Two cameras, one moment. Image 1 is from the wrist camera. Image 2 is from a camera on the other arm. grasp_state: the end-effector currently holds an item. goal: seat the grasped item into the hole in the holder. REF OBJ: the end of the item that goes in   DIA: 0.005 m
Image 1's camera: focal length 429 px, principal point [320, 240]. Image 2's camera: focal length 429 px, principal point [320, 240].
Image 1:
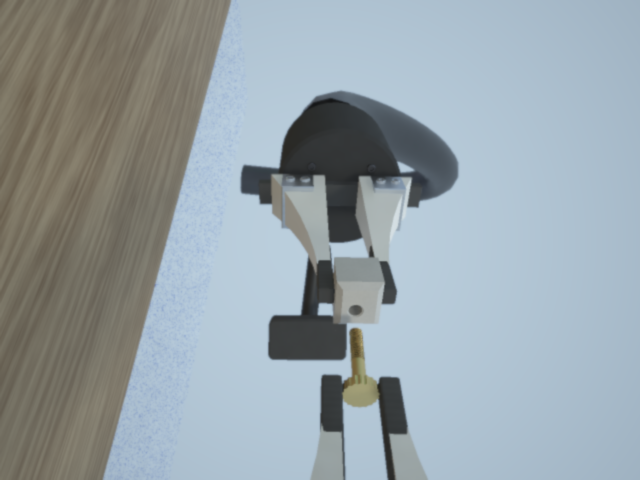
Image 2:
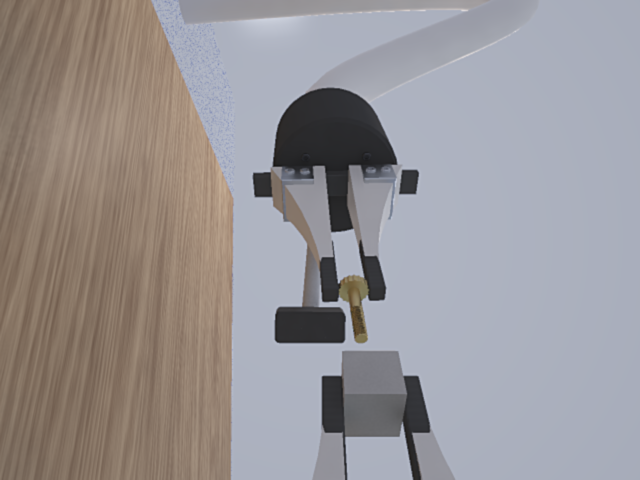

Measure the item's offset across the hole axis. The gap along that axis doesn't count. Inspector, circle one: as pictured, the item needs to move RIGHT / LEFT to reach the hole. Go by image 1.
Right
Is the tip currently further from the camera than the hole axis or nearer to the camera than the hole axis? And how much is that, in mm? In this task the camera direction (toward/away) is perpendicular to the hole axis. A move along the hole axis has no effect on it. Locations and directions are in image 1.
2.9 mm further
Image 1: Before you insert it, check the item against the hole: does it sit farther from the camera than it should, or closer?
Farther
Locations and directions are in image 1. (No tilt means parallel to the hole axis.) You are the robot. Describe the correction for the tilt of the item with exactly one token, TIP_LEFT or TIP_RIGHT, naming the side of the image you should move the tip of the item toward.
TIP_LEFT
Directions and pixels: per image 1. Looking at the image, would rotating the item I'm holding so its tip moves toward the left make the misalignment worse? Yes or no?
No
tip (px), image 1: [355, 331]
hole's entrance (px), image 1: [355, 311]
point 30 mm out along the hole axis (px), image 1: [364, 372]
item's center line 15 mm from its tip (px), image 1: [358, 363]
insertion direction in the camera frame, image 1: [-0.03, -0.52, 0.85]
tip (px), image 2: [361, 339]
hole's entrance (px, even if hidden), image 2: [364, 363]
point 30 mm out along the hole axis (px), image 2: [357, 303]
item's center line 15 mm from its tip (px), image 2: [356, 308]
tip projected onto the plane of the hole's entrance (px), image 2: [363, 356]
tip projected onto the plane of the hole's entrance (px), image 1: [353, 317]
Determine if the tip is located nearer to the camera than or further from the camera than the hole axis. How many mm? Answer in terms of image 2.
3.1 mm nearer
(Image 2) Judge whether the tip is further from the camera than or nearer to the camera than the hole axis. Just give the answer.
nearer
